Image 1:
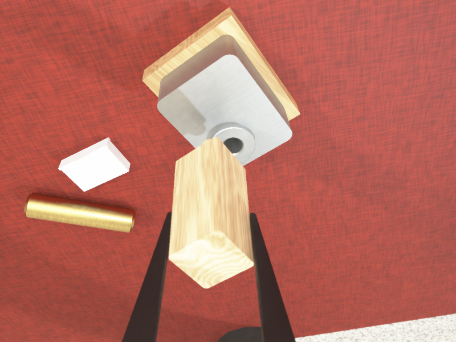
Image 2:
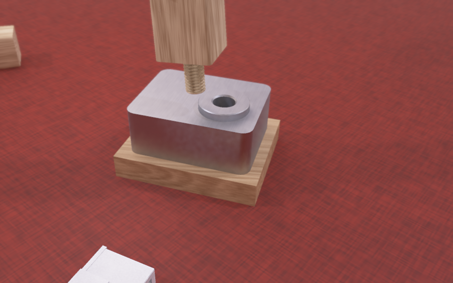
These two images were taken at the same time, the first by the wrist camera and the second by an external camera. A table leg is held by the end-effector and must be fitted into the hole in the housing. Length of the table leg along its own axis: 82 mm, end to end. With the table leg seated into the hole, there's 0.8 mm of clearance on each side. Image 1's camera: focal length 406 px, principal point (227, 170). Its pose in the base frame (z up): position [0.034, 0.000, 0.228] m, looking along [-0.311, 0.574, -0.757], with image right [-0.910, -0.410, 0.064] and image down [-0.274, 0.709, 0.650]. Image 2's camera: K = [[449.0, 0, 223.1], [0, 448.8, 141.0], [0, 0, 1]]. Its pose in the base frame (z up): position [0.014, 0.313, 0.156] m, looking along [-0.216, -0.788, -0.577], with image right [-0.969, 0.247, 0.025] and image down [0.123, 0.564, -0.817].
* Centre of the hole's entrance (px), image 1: (232, 146)
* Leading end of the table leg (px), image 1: (210, 146)
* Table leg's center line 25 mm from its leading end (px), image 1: (210, 173)
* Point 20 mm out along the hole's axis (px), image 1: (235, 169)
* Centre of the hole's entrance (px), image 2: (224, 100)
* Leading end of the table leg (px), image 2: (195, 90)
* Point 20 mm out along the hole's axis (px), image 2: (225, 64)
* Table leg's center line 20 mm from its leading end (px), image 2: (192, 51)
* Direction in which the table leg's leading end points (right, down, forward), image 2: [0.04, 0.84, 0.54]
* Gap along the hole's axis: 7.4 mm
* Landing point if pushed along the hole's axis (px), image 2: (195, 103)
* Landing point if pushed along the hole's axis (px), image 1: (210, 138)
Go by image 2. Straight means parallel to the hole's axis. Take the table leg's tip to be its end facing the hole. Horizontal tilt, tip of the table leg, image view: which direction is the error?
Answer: Right
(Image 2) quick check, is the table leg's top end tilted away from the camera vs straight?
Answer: yes
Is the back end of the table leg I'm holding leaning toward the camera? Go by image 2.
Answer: No.
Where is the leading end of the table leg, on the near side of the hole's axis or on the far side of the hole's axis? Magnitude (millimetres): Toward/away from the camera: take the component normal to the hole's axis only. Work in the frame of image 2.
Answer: Near side, 2.6 mm
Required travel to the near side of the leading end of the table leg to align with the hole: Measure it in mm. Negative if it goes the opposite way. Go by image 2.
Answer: -2.6
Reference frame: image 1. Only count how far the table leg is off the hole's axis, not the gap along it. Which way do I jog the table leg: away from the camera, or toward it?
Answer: away
